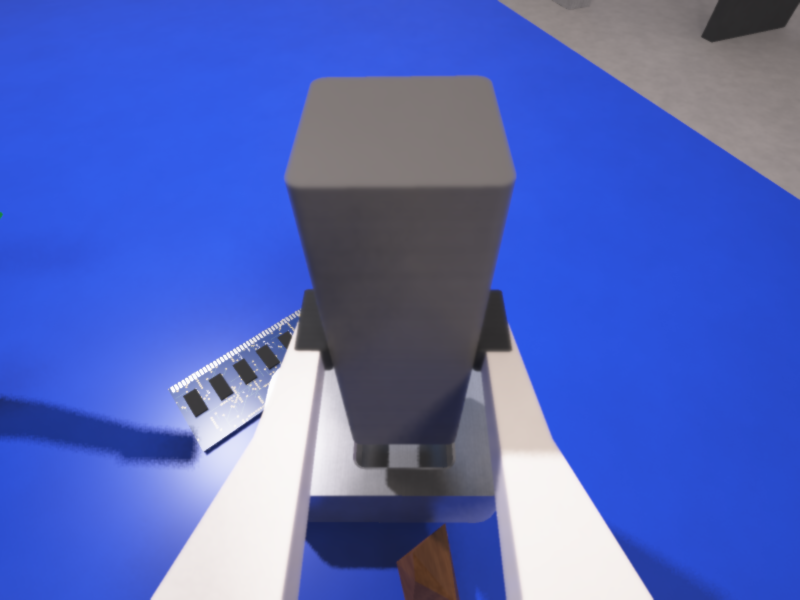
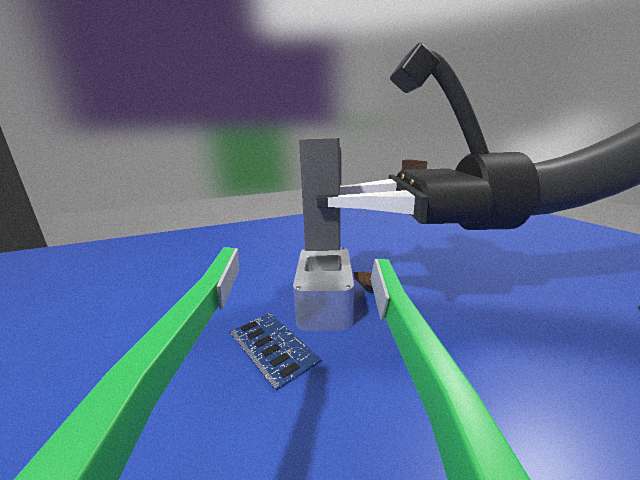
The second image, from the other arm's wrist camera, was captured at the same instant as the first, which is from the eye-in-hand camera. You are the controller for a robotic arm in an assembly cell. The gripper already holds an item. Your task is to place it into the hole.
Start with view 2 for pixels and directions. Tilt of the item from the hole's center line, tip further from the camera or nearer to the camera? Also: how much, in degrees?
0 deg
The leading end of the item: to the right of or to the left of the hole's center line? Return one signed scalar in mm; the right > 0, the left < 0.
0.4
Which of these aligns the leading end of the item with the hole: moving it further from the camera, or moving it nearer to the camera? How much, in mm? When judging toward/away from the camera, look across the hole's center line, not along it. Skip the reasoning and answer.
0.0 mm
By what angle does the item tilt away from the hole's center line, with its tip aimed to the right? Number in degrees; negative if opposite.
0
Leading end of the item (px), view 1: (404, 396)
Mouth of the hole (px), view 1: (404, 419)
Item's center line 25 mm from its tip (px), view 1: (403, 360)
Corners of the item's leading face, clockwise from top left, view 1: (358, 353), (450, 353), (457, 444), (351, 444)
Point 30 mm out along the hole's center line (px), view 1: (404, 384)
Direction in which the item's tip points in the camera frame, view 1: [0.01, 0.62, 0.78]
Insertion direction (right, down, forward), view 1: [0.01, 0.62, 0.78]
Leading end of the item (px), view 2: (323, 244)
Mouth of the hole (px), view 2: (323, 262)
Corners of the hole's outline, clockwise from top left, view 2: (307, 255), (340, 255), (341, 270), (304, 271)
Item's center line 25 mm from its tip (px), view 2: (322, 221)
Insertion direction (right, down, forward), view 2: [0.03, 0.94, 0.34]
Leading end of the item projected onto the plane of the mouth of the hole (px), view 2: (323, 262)
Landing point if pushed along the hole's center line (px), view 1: (404, 420)
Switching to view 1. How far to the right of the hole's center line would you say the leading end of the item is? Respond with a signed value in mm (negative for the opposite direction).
0.0
